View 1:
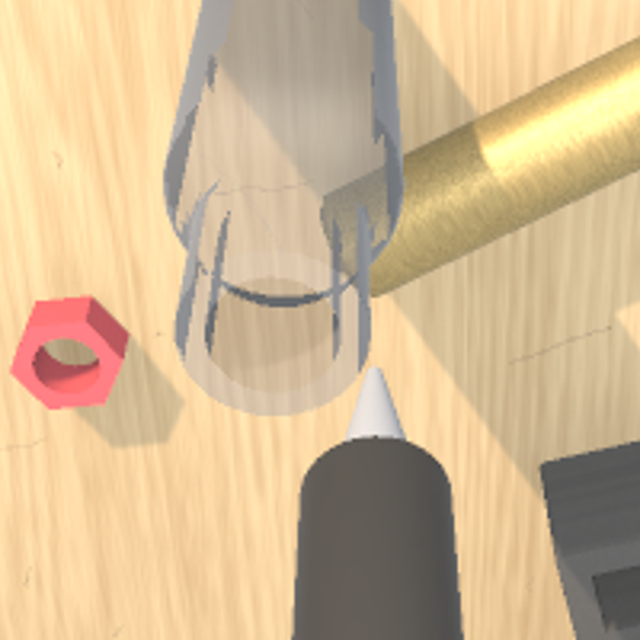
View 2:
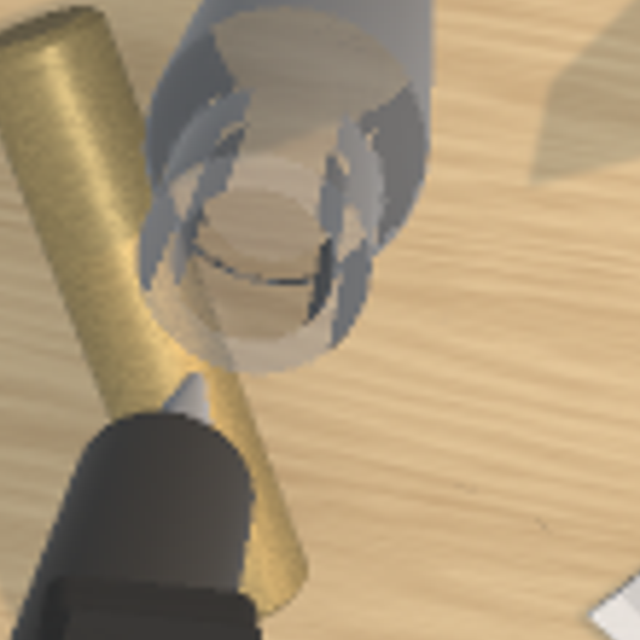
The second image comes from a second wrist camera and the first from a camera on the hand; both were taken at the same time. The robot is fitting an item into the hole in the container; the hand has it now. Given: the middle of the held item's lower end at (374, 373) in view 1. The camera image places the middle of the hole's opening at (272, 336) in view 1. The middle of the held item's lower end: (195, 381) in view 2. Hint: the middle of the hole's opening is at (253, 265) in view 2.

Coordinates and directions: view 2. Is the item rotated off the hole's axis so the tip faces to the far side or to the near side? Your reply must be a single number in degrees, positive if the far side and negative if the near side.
0
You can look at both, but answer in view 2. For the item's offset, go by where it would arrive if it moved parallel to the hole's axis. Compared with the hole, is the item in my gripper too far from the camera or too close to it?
It's too far from the camera.
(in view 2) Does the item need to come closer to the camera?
Yes.
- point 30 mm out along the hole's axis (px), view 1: (253, 583)
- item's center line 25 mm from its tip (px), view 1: (377, 577)
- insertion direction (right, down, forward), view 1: [-0.05, -0.50, 0.86]
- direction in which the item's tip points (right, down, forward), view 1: [-0.05, -0.50, 0.87]
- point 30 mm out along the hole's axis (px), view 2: (197, 470)
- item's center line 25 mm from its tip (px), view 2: (143, 566)
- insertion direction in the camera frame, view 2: [0.12, -0.31, 0.94]
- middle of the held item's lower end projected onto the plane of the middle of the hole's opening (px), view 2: (199, 367)
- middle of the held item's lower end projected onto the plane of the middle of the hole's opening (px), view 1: (374, 358)
